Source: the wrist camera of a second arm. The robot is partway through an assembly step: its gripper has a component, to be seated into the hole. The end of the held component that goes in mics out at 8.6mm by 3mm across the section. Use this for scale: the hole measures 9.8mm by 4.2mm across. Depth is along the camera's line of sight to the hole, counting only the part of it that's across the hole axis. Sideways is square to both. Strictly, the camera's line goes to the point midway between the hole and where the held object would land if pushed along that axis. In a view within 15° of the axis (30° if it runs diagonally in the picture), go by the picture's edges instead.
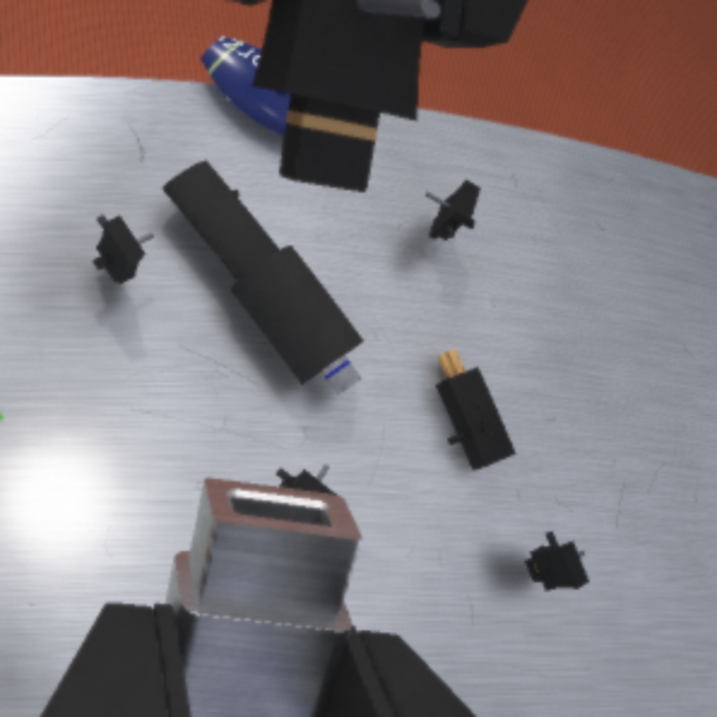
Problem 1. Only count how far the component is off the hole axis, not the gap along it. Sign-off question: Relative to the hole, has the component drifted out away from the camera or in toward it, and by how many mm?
Out away from the camera, 13.2 mm
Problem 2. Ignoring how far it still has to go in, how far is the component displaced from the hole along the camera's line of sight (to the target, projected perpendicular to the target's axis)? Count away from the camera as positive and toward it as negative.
+13.2 mm
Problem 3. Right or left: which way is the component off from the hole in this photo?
It's off to the left.
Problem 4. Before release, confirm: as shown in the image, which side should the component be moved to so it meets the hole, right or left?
Right
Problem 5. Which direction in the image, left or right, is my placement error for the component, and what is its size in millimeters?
Left, 2.4 mm
